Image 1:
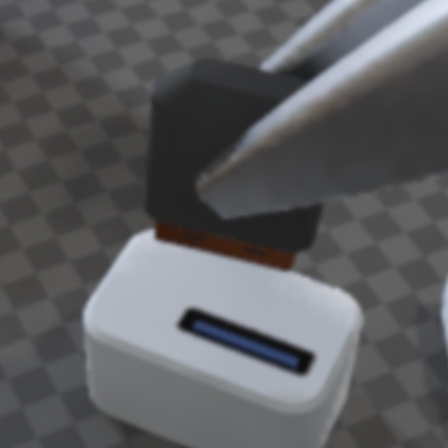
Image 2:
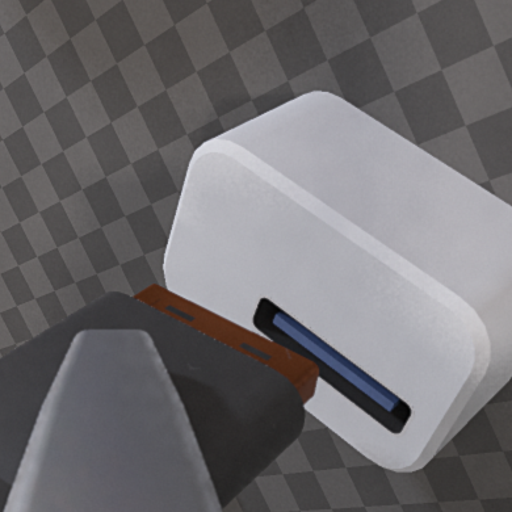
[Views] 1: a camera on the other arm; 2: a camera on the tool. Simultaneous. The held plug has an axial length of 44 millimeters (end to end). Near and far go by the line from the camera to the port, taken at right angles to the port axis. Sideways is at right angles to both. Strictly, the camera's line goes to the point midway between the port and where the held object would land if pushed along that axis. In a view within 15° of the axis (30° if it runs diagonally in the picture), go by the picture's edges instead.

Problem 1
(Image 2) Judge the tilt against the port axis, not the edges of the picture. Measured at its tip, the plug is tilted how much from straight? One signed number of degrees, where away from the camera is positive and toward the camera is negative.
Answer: +3°
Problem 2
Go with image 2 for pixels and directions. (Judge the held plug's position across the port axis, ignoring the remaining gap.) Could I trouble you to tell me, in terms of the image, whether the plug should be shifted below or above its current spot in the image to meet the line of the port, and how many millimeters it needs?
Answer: Below, 11.7 mm
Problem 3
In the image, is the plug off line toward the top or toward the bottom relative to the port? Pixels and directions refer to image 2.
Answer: Toward the top
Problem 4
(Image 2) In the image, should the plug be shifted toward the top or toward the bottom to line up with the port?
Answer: Toward the bottom
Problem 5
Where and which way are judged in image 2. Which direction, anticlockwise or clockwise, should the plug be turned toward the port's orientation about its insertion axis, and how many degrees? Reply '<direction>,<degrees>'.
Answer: clockwise,11
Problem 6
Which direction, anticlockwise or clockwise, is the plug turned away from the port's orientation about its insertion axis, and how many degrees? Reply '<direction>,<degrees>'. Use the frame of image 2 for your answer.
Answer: anticlockwise,11
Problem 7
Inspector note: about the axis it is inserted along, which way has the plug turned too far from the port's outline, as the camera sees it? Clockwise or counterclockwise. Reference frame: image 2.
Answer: counterclockwise
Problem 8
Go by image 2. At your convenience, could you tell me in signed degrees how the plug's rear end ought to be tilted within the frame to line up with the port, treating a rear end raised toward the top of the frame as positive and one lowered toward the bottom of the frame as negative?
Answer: +2°
